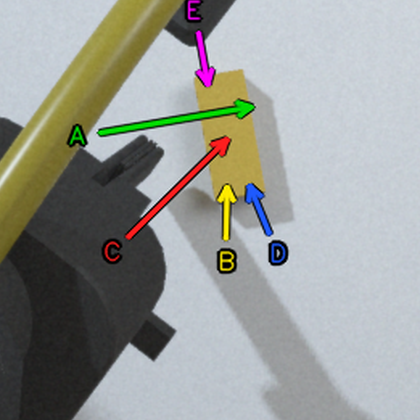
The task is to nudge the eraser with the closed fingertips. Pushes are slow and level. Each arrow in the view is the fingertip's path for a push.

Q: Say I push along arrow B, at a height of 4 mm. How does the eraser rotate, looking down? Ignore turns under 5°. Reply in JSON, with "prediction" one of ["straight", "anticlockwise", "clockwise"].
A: {"prediction": "straight"}
